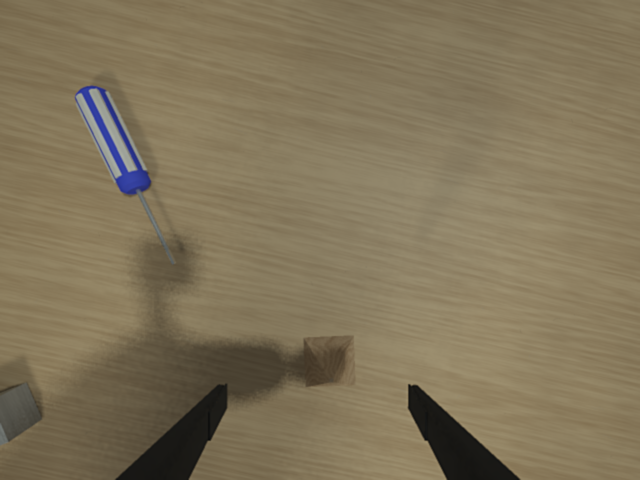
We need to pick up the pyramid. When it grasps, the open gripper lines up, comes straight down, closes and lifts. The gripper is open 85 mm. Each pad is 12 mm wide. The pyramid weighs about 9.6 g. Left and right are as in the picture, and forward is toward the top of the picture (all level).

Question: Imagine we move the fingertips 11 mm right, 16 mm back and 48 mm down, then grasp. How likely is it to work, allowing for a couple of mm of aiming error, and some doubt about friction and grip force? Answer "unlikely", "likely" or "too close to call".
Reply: unlikely
